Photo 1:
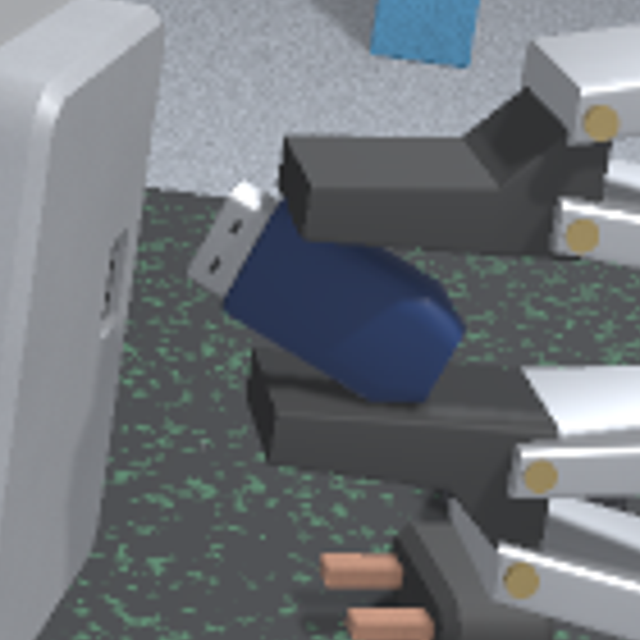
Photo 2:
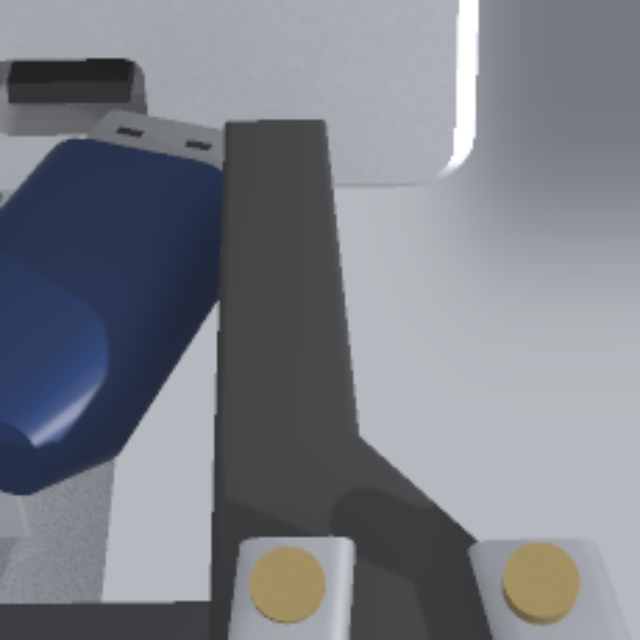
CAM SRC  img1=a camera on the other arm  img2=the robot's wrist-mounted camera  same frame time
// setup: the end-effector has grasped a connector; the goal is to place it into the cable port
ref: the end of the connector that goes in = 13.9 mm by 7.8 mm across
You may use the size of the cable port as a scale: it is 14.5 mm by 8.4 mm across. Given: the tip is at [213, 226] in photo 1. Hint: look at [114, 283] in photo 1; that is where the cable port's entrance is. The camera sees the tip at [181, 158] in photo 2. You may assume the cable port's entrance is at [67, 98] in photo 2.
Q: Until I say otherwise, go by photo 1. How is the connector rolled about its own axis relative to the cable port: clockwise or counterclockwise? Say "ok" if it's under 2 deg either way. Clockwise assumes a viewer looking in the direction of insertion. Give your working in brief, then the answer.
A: Across its tip, its midline runs from [190, 268] to [237, 183]
Matched to the cable port, that would run from [190, 268] to [237, 183]
So it's rolled about 0°
So: ok
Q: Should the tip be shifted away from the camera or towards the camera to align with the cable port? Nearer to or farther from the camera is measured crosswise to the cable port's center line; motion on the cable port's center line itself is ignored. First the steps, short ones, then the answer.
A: Photo 1: tip at [213, 226], cable port at [114, 283]
Photo 2: tip at [181, 158], cable port at [67, 98]
Let g be the gap along the axis, d the offset away from photo 1's camera, and s the offset downward in photo 1
s ≈ -10.1 mm
In photo 1 it looks 11.3 mm out along the axis: 0.98 g + 0.21 d = 11.3
In photo 2 it looks 2.9 mm out along the axis: 0.58 g + 0.81 d - 0.05 s = 2.9
Solving: g = 12.9 mm, d = -6.3 mm
So: away
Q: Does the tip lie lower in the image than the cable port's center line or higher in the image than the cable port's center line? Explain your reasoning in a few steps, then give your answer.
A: Tip at [213, 226], cable port at [114, 283]
Gap along the axis ≈ 13.0 mm
Pushed straight in, it lands at [120, 207]
Its miss has a component of 75.3 px up in the image
Scale that way ≈ 7.46 px/mm
Offset = 75.3 / 7.46 = 10.1 mm
So: higher
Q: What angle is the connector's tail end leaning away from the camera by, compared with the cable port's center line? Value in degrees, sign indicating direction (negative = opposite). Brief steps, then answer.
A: If it were straight, the connector would be seen about 80° from end-on
It's seen about 86° from end-on
Its tail end leans 86 - 80 = 6° away from the camera, so its tip points towards the camera
So: 6
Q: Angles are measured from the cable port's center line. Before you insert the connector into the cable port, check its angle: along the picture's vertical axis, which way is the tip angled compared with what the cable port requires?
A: Up
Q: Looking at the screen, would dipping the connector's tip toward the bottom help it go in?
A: Yes
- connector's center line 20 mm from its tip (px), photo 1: [341, 303]
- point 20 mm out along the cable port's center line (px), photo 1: [255, 312]
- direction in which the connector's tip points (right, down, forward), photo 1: [-0.86, -0.50, 0.11]
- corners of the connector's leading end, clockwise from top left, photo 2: [103, 105], [256, 134], [260, 210], [111, 180]
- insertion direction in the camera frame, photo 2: [0.00, -0.55, 0.83]
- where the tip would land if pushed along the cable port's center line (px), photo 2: [192, 72]
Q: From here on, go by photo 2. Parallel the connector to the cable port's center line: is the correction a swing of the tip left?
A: yes
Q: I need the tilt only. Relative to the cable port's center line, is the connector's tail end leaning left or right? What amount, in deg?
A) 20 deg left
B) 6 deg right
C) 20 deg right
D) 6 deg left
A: A
